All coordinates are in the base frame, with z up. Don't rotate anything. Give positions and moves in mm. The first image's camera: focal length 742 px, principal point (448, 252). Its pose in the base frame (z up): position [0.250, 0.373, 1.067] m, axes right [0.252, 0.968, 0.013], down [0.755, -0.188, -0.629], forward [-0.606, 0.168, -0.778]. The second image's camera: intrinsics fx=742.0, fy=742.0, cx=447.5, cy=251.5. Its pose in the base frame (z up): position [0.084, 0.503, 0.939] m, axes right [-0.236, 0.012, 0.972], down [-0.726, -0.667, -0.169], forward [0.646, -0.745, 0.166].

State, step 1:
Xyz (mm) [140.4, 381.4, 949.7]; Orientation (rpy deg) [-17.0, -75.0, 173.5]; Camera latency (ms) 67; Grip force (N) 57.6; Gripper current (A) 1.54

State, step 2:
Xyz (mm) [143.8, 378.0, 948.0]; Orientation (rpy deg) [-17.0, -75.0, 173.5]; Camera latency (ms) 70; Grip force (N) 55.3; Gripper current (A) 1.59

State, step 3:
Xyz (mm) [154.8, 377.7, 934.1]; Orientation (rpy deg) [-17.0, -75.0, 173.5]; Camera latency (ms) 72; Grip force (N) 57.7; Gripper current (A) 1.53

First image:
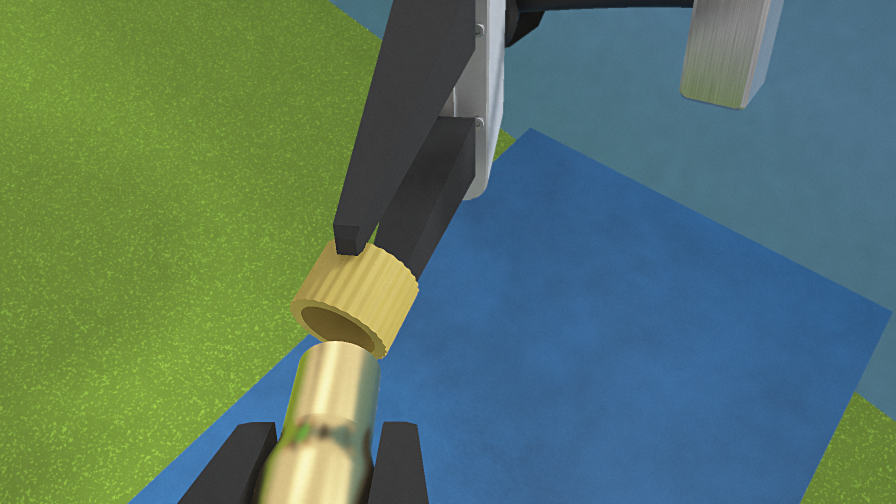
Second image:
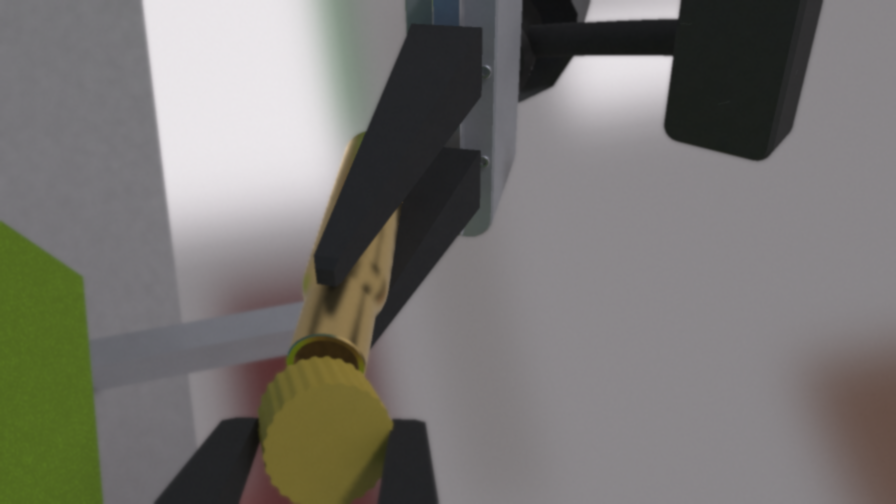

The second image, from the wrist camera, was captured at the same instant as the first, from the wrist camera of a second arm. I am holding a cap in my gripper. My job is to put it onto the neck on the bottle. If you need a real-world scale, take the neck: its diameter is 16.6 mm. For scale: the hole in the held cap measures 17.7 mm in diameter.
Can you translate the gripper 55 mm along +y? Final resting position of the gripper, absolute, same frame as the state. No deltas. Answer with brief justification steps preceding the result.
Now at [154.8, 377.7, 934.1]
Move by [0.0, 55.0, 0.0]
x: 154.8 + 0.0 = 154.8
y: 377.7 + 55.0 = 432.7
z: 934.1 + 0.0 = 934.1
So: [154.8, 432.7, 934.1]

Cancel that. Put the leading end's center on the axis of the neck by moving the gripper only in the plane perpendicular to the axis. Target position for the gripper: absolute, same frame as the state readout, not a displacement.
[155.4, 379.7, 934.1]

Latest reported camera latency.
72 ms
